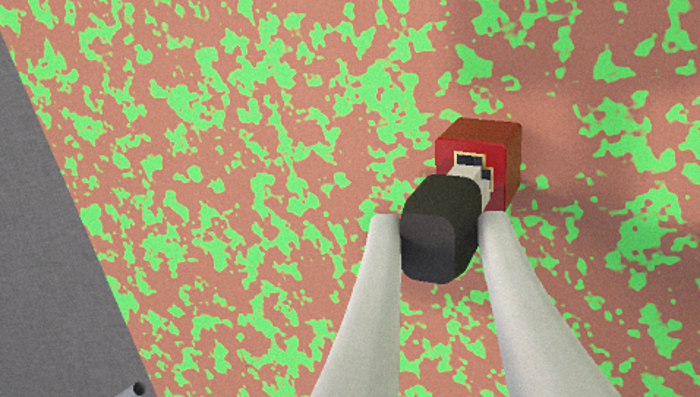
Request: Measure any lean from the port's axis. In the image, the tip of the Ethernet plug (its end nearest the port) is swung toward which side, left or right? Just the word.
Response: left
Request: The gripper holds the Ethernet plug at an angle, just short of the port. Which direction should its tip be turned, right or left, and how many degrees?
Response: Right, 2 degrees
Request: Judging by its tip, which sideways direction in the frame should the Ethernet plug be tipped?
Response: Right
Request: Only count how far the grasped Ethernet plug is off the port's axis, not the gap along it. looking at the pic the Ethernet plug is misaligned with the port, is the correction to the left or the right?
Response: to the left
